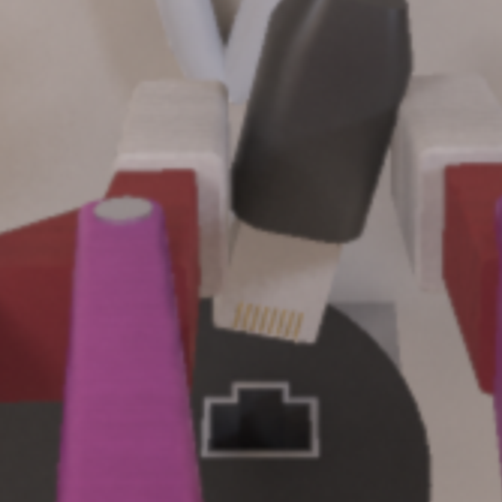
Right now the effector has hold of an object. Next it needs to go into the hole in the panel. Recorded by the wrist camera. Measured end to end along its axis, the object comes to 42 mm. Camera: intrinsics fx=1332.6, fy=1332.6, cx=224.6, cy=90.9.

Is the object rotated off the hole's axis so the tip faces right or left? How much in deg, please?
15° left

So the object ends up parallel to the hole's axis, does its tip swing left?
No

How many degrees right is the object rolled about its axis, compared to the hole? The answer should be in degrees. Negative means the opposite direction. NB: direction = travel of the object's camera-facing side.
1
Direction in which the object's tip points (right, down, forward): [-0.22, 0.89, 0.41]
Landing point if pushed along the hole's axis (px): (264, 377)
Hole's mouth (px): (260, 427)
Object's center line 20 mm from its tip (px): (304, 170)
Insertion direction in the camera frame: [0.04, 0.77, 0.63]
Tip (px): (262, 319)

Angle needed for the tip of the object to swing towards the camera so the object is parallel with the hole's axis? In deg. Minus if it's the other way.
-15

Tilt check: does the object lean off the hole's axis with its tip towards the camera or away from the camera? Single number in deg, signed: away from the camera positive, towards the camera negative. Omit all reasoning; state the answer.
-15

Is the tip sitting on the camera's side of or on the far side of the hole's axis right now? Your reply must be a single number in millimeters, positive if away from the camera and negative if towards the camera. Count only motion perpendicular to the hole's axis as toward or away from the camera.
7.2

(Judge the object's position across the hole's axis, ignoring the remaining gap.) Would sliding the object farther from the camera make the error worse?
Yes
